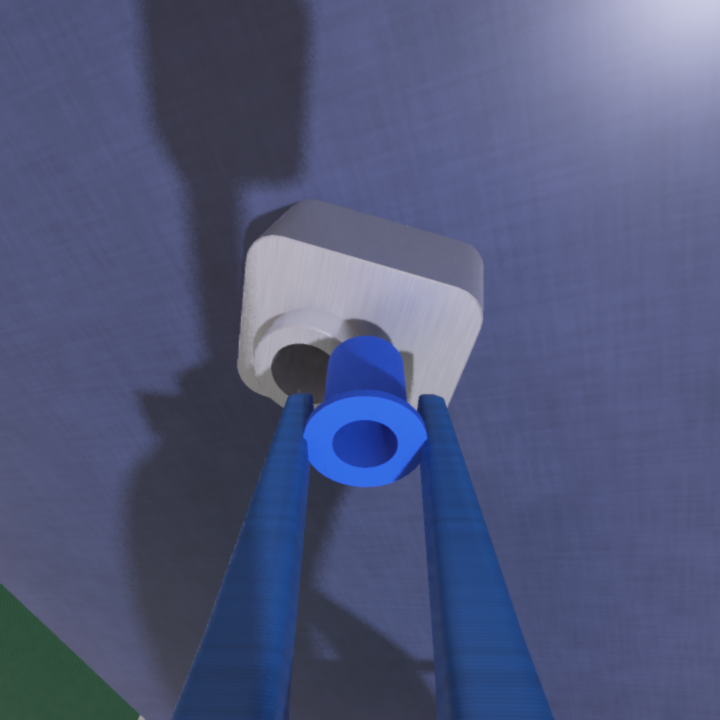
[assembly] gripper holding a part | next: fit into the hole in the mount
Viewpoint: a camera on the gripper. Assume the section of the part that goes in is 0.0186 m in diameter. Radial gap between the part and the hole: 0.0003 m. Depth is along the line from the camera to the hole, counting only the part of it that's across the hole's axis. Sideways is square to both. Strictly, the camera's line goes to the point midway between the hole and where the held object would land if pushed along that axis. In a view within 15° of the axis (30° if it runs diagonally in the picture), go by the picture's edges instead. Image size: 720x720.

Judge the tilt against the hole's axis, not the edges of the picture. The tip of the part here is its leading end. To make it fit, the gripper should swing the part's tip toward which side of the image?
Right

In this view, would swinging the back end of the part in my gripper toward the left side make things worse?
No

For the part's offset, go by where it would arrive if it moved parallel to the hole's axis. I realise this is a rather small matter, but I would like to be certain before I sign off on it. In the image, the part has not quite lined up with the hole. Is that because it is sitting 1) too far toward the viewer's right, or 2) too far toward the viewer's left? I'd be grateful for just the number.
1

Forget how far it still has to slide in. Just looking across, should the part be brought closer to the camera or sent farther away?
farther away

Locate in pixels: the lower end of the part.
(365, 367)

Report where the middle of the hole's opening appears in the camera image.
(306, 374)

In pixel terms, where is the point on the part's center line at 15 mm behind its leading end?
(365, 407)

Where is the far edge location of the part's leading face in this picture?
(353, 395)

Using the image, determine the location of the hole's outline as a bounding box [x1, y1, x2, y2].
[271, 343, 341, 403]

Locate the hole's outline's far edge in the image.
(296, 400)

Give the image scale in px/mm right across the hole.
3.8

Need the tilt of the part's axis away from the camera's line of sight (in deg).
36°

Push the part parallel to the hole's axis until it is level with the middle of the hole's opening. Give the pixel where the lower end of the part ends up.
(367, 363)
